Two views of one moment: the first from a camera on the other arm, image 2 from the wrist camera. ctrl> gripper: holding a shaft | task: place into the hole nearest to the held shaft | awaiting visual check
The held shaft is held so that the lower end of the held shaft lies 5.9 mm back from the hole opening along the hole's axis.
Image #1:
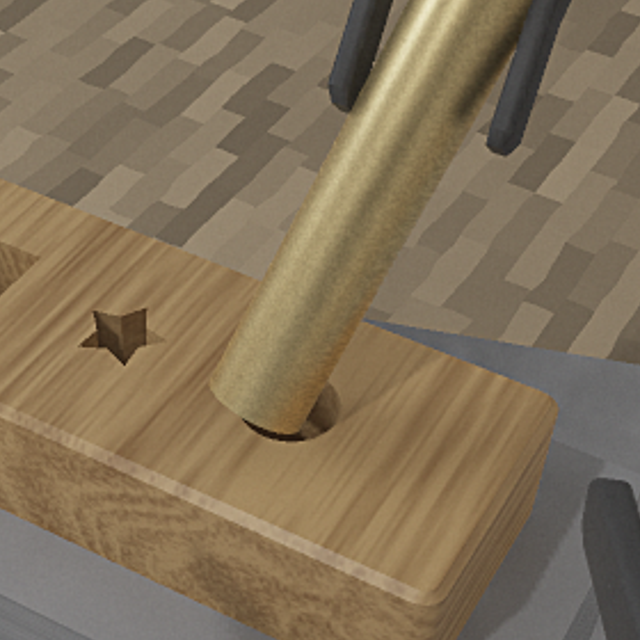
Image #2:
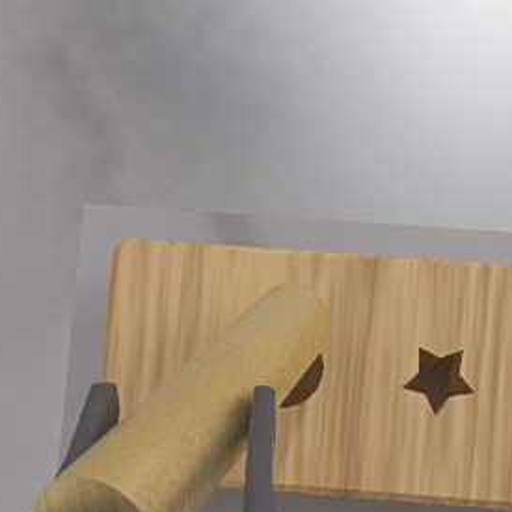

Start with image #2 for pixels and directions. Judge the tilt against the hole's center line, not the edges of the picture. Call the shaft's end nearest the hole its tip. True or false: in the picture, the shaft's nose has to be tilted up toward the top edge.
False

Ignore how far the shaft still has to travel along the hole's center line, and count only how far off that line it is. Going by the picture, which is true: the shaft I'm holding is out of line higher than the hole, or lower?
higher

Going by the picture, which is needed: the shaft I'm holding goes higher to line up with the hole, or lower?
lower

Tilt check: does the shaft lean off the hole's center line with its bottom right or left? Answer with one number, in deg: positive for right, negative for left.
+14.5

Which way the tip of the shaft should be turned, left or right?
It should be turned to the left.
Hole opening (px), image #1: [289, 404]
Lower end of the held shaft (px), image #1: [255, 404]
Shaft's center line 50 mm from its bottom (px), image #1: [422, 96]
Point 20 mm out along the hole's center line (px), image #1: [295, 305]
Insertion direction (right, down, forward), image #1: [-0.03, 0.62, 0.78]
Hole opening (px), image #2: [282, 367]
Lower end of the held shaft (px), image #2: [293, 322]
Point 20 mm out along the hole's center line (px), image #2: [276, 349]
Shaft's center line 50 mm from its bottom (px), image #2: [193, 429]
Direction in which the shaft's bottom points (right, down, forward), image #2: [0.28, -0.43, 0.86]
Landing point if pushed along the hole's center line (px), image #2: [294, 328]
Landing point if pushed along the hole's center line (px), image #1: [254, 431]
